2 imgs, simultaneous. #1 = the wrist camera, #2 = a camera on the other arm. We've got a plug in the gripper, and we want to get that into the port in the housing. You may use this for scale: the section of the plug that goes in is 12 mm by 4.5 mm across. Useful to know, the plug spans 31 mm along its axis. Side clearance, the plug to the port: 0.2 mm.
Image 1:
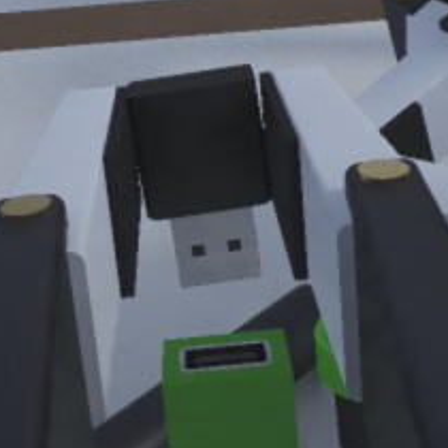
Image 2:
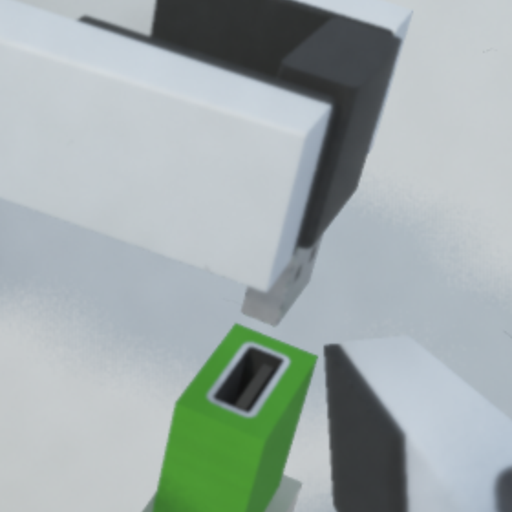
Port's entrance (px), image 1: (225,356)
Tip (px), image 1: (221,275)
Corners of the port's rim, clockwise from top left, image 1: (184,350), (264,342), (267,362), (184,370)
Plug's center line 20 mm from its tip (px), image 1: (201,150)
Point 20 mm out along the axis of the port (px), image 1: (213,236)
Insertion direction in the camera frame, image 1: [0.10, 0.96, 0.25]
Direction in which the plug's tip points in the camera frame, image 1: [0.15, 0.96, 0.25]
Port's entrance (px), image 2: (249,378)
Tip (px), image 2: (275,297)
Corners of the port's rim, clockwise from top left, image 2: (249,345), (285,359), (249,414), (211,398)
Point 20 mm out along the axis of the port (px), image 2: (283,244)
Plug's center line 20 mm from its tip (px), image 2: (318,143)
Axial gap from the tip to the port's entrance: 13.2 mm
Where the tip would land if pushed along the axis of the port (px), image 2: (253,383)
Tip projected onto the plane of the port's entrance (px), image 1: (228,352)

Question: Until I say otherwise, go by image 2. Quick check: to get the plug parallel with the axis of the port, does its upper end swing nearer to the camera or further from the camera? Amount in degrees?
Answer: Nearer, 3.0 deg

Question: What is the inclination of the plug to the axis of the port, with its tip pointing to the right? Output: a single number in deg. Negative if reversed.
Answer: -0.9

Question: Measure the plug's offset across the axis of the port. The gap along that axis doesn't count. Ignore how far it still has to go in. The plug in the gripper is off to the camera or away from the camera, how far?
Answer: To the camera, 0.7 mm.

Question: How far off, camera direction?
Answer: 0.7 mm too close to the camera.

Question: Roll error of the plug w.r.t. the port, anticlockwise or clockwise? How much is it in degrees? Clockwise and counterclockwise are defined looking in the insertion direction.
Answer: Anticlockwise, 0.2 deg
